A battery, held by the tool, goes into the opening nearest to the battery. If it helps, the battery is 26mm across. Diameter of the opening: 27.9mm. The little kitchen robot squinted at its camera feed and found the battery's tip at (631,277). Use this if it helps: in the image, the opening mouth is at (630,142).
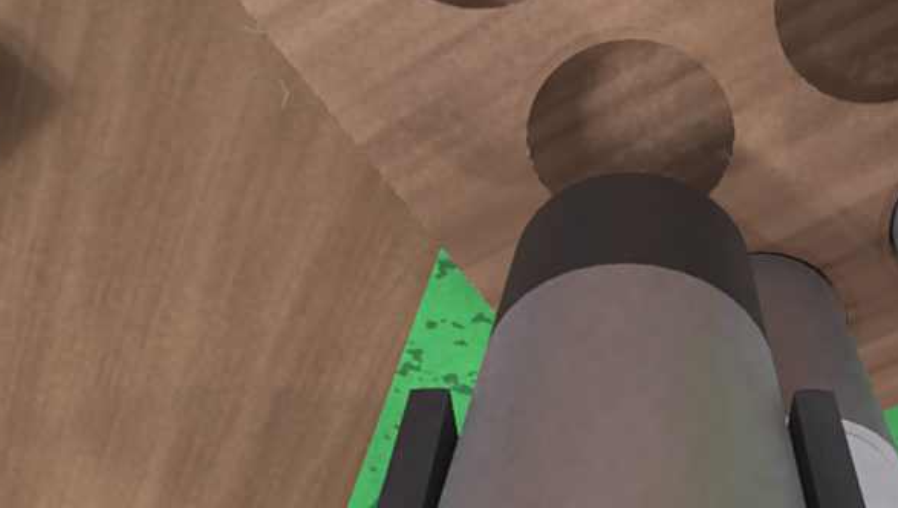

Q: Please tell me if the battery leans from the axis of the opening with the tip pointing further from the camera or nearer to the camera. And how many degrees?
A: Further, 1.2°
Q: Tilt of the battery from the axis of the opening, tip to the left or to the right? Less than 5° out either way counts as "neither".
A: neither
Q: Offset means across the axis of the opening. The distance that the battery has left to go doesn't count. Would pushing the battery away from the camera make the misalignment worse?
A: Yes
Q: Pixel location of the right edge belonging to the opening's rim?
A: (735,140)
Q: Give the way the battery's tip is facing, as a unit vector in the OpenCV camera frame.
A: [0.03, -0.41, 0.91]
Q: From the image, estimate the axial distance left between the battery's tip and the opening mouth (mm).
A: 22.8 mm
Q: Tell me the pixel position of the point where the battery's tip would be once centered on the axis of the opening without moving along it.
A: (632,231)
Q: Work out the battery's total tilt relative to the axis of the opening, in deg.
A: 2.0°
